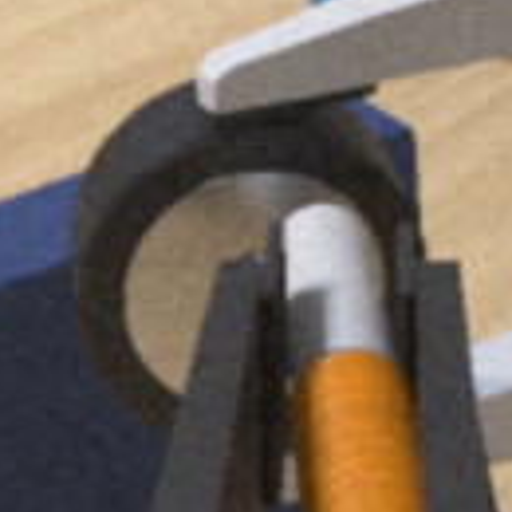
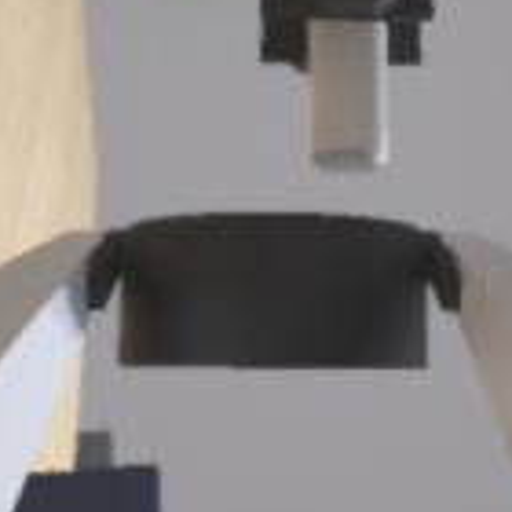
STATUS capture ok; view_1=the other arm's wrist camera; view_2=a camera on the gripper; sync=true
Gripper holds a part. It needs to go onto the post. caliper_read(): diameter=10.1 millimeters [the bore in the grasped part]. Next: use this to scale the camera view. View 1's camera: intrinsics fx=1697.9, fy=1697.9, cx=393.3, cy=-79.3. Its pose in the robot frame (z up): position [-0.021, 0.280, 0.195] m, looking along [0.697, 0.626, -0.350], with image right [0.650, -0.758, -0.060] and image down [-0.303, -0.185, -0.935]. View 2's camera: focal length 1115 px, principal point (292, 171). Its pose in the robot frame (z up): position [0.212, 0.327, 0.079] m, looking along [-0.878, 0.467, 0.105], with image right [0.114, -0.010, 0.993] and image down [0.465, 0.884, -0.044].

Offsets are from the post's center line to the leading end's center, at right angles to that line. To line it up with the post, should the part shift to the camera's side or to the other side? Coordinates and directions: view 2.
the camera's side
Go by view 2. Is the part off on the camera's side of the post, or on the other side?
the other side
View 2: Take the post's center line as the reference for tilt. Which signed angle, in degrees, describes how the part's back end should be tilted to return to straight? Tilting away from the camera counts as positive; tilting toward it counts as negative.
-5°
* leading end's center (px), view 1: (256, 294)
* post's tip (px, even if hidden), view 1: (320, 242)
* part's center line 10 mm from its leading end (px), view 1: (245, 253)
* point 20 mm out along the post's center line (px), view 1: (306, 165)
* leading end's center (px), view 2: (274, 230)
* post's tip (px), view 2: (348, 167)
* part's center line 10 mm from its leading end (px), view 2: (273, 307)
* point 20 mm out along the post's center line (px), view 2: (349, 325)
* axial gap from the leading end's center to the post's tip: 6.9 mm
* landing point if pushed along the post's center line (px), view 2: (274, 179)
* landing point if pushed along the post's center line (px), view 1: (259, 325)
